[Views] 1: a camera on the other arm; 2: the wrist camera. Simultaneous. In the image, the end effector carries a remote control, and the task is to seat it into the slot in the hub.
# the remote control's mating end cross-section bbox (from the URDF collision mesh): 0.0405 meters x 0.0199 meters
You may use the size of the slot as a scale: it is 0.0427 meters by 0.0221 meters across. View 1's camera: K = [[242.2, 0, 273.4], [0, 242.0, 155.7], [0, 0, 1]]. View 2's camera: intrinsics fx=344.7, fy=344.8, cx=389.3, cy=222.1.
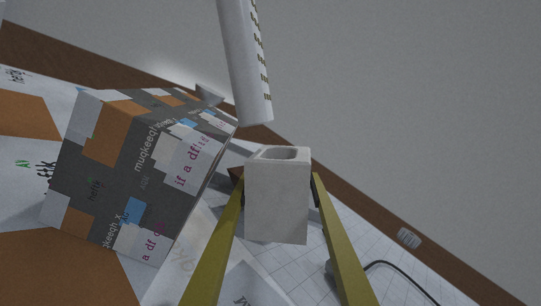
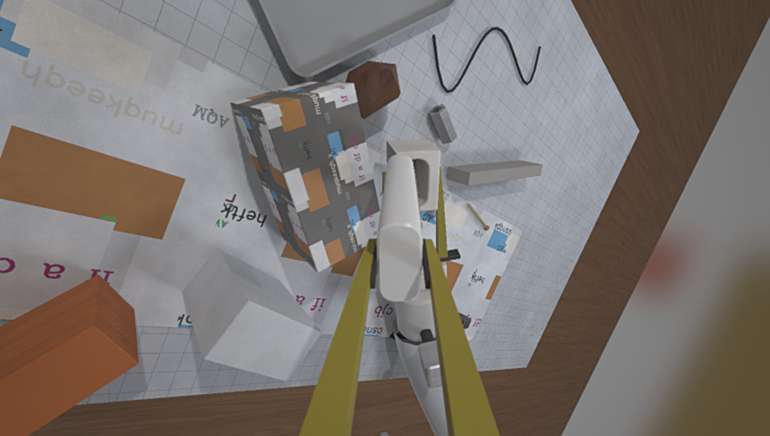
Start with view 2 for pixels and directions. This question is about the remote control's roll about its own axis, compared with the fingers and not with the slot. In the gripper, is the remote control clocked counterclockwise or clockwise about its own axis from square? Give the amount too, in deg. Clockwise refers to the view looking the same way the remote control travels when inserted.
0.0°
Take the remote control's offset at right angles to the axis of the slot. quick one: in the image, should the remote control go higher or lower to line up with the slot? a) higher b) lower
b
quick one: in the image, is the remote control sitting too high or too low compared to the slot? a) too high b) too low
a
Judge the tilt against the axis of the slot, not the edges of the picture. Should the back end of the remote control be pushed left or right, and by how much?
Right, 10.9°
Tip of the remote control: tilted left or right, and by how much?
Right by 10.9°
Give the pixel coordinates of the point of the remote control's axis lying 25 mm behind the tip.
(400, 190)
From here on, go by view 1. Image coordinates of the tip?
(257, 123)
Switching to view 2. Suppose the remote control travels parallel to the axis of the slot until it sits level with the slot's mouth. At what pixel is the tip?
(396, 173)
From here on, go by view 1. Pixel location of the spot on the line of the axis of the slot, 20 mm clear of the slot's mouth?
(280, 121)
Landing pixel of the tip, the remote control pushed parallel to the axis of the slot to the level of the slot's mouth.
(257, 148)
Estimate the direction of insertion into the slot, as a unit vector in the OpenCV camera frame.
[-0.02, 0.98, 0.21]
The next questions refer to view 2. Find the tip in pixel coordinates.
(400, 179)
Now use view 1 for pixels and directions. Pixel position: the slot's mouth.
(279, 152)
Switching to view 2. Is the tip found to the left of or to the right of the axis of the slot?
Left
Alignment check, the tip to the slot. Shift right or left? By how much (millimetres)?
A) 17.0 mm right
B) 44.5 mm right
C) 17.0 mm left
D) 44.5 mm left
A
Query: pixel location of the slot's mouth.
(415, 184)
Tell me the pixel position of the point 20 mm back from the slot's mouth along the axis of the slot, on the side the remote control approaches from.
(421, 191)
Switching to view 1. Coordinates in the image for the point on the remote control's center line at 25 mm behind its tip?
(251, 87)
